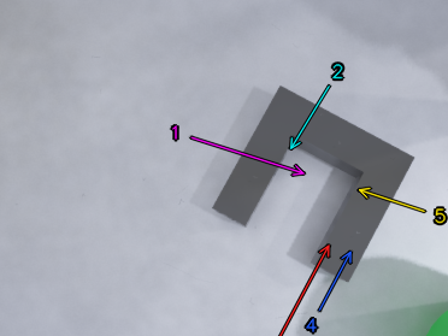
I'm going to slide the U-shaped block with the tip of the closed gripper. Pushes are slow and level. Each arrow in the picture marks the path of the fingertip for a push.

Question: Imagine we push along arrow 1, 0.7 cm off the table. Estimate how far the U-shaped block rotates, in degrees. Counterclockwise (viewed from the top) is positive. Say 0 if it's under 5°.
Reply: 0
